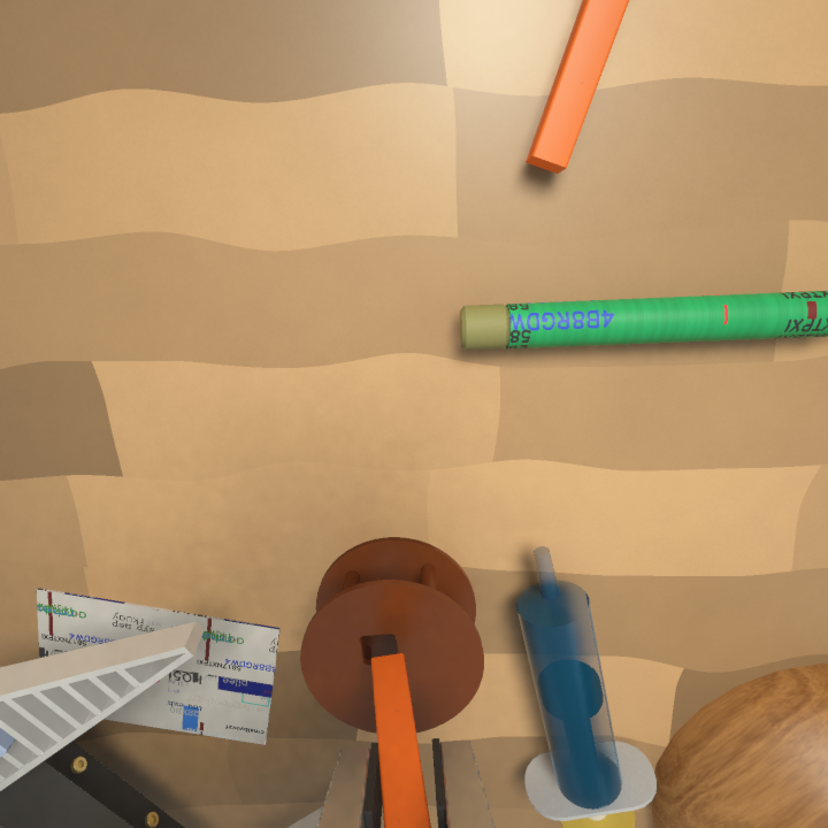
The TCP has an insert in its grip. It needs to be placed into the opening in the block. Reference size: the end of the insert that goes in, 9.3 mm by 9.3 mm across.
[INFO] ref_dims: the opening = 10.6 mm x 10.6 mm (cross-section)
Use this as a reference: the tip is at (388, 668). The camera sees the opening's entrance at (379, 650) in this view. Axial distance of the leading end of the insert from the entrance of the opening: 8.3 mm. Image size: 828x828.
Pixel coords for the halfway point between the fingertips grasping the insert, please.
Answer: (407, 767)
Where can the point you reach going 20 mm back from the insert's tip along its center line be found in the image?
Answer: (396, 731)
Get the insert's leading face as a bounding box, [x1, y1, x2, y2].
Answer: [370, 652, 406, 683]
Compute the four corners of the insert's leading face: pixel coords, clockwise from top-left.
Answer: (370, 658), (403, 652), (406, 677), (373, 683)
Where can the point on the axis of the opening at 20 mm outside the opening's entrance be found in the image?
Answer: (373, 704)
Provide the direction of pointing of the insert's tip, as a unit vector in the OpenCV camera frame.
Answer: [-0.13, -0.35, 0.93]
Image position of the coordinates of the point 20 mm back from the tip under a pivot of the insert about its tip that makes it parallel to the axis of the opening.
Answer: (383, 728)
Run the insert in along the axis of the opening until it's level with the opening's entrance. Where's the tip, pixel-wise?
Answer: (390, 647)
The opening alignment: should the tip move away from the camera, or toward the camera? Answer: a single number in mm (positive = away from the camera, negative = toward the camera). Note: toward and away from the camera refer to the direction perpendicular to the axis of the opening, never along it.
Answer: 1
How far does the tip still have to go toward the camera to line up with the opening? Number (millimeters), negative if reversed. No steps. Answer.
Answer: -1
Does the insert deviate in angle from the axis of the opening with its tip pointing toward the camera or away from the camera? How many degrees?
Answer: 2.5 degrees toward
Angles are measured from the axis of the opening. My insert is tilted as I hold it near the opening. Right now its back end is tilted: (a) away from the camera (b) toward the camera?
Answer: a
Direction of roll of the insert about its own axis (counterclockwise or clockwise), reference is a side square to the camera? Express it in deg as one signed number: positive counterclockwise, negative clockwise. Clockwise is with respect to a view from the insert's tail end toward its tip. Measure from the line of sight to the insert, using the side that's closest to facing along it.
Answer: -0.2
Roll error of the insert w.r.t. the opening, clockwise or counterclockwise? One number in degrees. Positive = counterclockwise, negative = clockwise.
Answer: -2.1
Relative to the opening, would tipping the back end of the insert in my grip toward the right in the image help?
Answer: No
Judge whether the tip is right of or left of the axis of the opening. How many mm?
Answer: 3 mm right
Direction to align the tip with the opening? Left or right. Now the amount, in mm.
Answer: 3 mm left
